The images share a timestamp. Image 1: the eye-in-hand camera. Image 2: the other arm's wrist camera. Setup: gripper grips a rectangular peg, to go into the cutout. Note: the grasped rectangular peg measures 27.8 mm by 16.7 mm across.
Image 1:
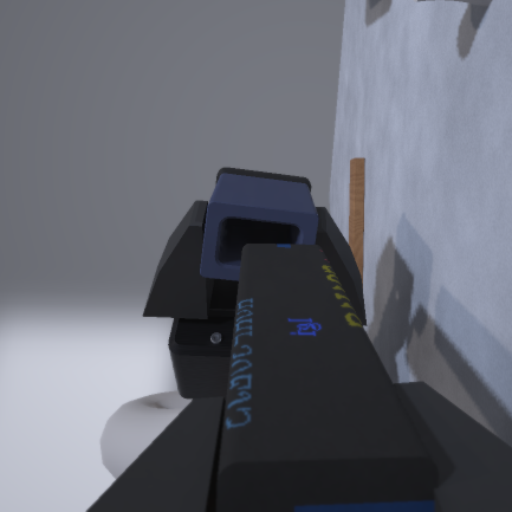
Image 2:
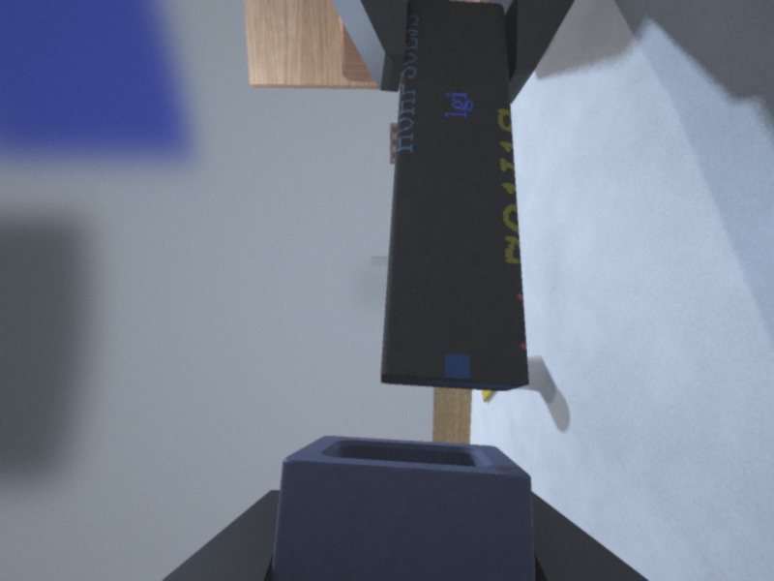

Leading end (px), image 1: [282, 267]
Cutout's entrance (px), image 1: [259, 245]
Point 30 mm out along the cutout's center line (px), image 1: [257, 282]
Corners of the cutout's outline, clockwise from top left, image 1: [222, 217], [302, 227], [294, 273], [216, 264]
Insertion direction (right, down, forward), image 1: [-0.08, -0.19, 0.98]
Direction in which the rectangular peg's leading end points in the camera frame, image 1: [-0.10, -0.07, 0.99]
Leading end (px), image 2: [449, 383]
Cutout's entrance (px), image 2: [406, 451]
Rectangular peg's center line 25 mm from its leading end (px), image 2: [449, 270]
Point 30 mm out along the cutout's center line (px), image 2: [410, 304]
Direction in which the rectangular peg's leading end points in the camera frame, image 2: [-0.06, 0.94, -0.35]
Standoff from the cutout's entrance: 0.014 m
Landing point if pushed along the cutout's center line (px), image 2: [448, 455]
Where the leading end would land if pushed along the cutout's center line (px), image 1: [280, 252]

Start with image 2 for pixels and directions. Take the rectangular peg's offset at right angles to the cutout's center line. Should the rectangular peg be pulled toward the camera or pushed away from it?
pushed

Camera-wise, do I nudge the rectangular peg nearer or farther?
farther

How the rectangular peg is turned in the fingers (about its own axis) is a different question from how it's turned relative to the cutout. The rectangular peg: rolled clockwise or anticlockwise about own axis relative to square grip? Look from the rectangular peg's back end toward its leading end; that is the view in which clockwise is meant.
Clockwise

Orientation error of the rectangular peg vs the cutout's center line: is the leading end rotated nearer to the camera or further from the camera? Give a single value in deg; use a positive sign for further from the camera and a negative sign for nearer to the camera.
-7

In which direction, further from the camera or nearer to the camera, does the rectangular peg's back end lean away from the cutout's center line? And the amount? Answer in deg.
7° further

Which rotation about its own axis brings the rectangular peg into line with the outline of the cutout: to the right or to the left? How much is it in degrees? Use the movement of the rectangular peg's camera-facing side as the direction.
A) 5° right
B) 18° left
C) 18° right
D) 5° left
D

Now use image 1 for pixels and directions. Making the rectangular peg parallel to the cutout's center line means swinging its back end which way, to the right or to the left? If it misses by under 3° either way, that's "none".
none
